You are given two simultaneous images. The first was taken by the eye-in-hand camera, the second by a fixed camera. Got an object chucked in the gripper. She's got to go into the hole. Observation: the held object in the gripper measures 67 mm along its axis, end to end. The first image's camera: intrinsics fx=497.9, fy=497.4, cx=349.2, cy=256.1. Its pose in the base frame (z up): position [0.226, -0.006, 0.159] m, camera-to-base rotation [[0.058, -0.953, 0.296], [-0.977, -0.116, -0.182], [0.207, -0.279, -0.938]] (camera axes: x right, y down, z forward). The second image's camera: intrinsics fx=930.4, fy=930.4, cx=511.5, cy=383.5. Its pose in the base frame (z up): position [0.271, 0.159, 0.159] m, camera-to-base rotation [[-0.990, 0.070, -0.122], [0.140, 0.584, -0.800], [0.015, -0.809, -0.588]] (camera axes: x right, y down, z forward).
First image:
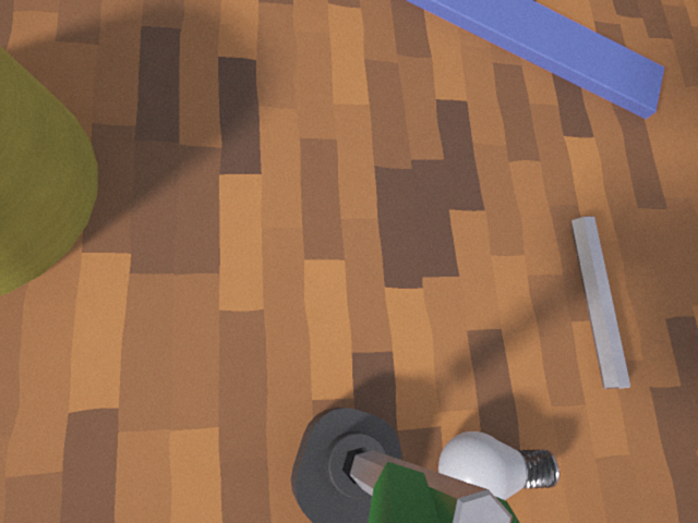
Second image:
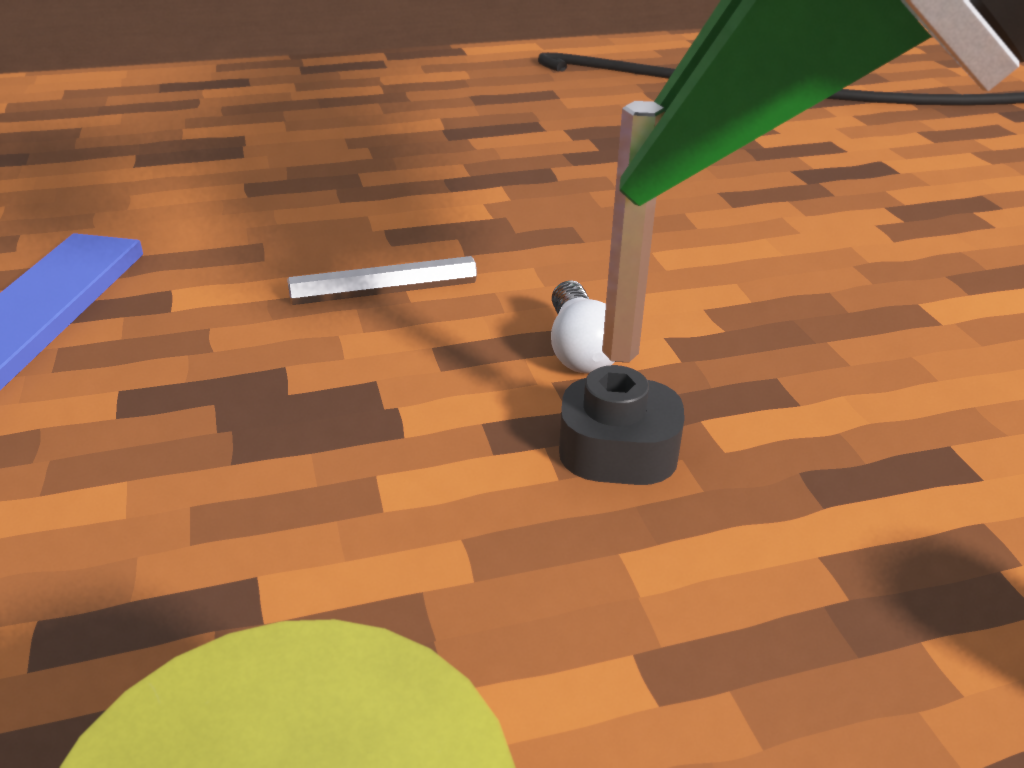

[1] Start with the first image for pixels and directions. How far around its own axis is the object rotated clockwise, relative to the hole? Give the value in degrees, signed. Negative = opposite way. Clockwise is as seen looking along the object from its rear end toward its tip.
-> 0
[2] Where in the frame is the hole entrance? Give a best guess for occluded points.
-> (359, 465)
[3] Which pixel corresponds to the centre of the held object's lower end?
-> (367, 469)
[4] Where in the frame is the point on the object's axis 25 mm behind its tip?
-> (394, 482)
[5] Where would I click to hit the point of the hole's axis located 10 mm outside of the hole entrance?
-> (367, 469)
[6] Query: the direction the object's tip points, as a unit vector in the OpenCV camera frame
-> [-0.21, 0.28, 0.94]
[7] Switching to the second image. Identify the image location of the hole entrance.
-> (617, 382)
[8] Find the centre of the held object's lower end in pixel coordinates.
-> (620, 354)
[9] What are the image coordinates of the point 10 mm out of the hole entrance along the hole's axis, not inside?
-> (620, 352)
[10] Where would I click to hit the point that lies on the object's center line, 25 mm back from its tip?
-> (628, 272)
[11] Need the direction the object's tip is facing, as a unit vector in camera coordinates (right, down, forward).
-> [-0.01, 0.81, 0.59]
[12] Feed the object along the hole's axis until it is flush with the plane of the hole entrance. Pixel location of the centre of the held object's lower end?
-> (617, 382)
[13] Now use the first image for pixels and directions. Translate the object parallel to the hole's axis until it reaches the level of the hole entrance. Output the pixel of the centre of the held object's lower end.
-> (359, 465)
